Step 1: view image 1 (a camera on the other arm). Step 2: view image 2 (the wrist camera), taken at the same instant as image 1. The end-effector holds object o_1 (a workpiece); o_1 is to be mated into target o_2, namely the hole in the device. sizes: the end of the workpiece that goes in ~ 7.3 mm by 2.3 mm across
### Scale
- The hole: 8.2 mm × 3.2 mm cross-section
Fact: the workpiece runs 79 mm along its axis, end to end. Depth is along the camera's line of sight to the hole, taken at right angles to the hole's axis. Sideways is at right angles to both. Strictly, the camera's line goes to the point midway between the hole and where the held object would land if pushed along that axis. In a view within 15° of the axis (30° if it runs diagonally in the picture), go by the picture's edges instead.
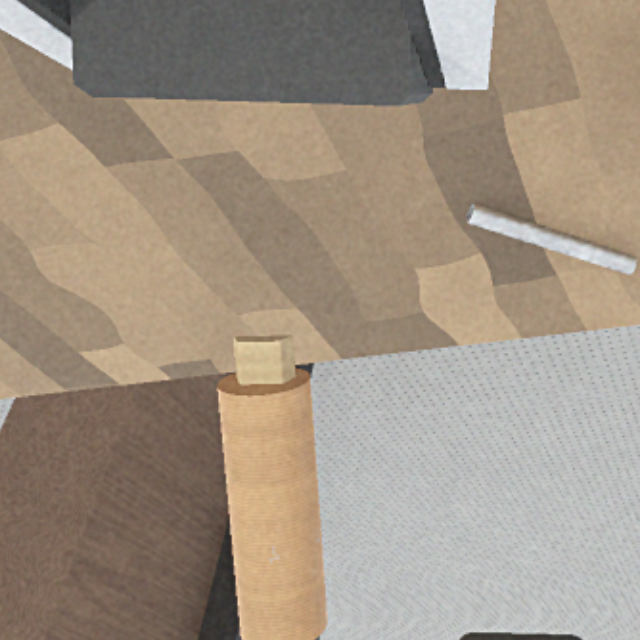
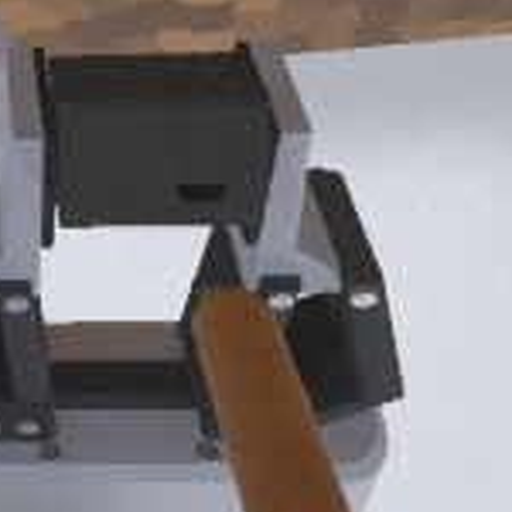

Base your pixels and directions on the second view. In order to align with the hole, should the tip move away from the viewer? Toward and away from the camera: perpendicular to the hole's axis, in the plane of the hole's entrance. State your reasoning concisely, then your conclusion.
The second view: tip at (224, 295), hole at (202, 193)
The first view: tip at (260, 338), hole at (204, 98)
Let g be the gap along the axis, d the offset away from the second view's camera, and s the offset to the right in the second view
s ≈ -2.5 mm
In the second view it looks 13.4 mm out along the axis: 0.62 g + 0.78 d + 0.01 s = 13.4
In the first view it looks 29.2 mm out along the axis: 1.0 g + 0.02 d - 0.01 s = 29.2
Solving: g = 29.3 mm, d = -6.1 mm
Final answer: yes

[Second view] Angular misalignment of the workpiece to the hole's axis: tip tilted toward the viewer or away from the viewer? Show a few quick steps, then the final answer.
Tip at (224, 295)
30 mm back along its center line: (284, 476)
If it were straight, that would be at (297, 487)
The difference has a component of 13.0 px toward the viewer
At about 6.95 px/mm, that's 13.0 / 6.95 = 1.9 mm
Its back end leans asin(1.9 / 30) = 4° that way, so its tip points away from the viewer
Final answer: away

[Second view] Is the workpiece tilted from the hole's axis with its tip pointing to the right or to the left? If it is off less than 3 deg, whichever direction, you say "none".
none
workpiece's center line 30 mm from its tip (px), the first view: (279, 559)
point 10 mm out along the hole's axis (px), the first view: (206, 187)
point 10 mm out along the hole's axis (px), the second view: (218, 232)
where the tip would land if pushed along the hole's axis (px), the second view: (177, 168)
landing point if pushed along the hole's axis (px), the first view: (257, 99)
